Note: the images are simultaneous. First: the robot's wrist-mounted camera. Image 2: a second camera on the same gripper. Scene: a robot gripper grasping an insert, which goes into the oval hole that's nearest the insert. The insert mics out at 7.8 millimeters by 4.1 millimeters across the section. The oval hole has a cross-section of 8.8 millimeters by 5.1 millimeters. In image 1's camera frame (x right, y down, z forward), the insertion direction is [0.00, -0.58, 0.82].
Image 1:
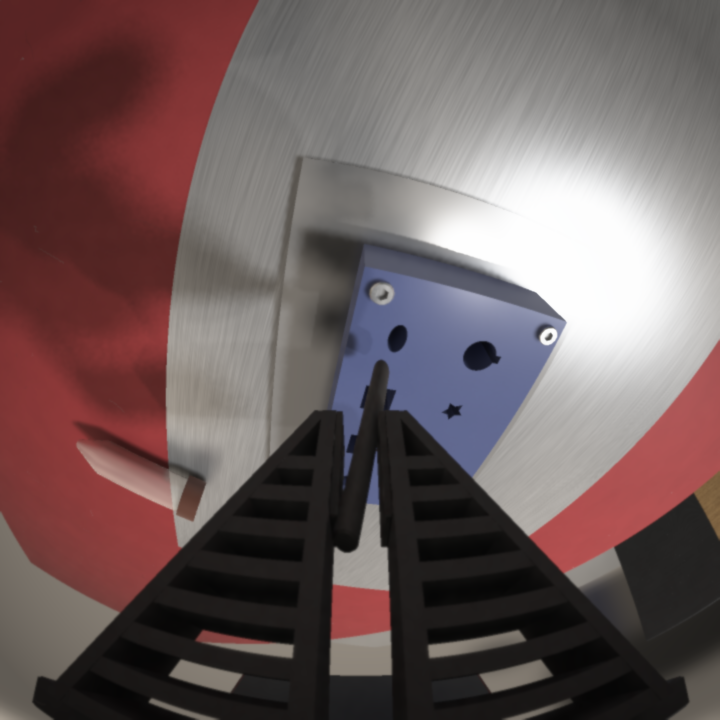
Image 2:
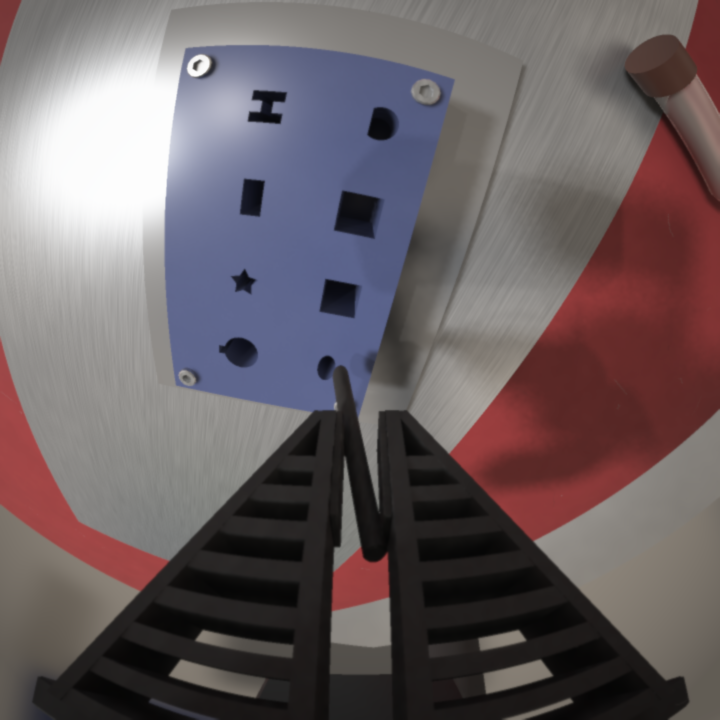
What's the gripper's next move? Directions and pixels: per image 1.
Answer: Swing the insert's rear end 9° right and 4° farther from the camera, pivoting on its leading end. Roll it 12° clockwise, as seen from its rear end. Shift the insert 5.2 mm right and 3.3 mm closer to the camera. Then push it straight in.
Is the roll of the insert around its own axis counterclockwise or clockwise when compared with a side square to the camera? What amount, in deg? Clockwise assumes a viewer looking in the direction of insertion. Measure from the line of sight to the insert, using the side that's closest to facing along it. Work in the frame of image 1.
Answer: counterclockwise, 7°
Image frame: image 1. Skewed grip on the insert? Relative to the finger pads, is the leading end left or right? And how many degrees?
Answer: right, 9°
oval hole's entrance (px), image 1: [397, 338]
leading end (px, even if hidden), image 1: [381, 371]
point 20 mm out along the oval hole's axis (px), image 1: [405, 385]
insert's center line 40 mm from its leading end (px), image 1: [352, 507]
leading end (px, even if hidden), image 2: [340, 376]
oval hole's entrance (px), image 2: [326, 368]
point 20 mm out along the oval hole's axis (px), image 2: [319, 417]
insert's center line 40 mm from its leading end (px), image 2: [368, 520]
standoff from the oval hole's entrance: 9.4 mm
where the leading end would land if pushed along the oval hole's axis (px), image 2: [342, 356]
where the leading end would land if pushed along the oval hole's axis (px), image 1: [379, 351]
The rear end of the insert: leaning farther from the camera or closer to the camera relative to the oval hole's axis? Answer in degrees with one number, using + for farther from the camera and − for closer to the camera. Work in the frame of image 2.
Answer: 1
